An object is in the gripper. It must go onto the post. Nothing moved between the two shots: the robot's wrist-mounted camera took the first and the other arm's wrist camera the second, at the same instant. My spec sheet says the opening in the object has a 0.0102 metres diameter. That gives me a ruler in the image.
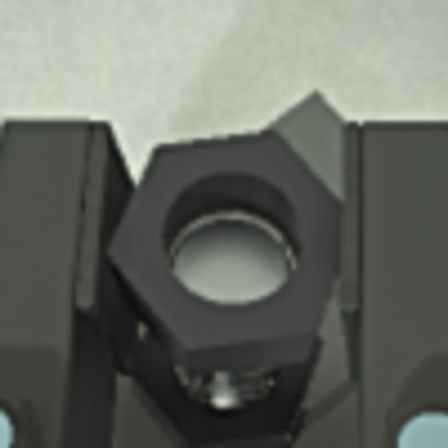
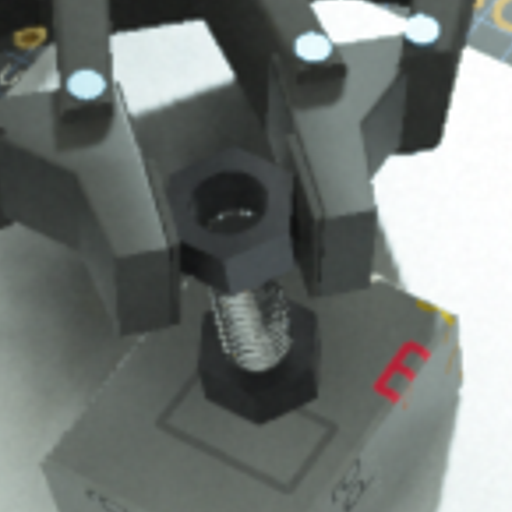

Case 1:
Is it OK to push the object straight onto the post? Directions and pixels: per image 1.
Yes. It's lined up and straight, so slide it straight on.

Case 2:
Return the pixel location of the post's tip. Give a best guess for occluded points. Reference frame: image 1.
(230, 274)

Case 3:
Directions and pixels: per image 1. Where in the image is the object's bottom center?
(230, 273)

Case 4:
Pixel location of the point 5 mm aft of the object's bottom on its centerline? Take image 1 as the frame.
(231, 252)

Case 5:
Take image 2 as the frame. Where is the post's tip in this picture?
(237, 241)

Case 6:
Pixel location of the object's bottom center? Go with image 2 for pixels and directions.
(237, 240)

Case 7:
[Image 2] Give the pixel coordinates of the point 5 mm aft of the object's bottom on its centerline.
(232, 218)

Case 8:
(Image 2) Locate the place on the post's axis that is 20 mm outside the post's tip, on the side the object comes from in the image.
(217, 148)

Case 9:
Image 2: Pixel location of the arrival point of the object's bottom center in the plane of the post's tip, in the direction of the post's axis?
(237, 241)

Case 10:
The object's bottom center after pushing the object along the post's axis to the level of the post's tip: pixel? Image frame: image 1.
(230, 274)
